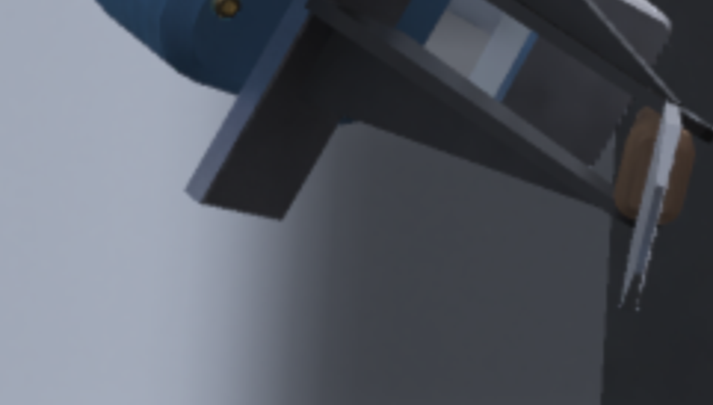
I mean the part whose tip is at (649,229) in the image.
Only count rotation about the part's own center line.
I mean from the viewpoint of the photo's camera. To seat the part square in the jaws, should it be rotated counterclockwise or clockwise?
Clockwise
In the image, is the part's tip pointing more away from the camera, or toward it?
Toward
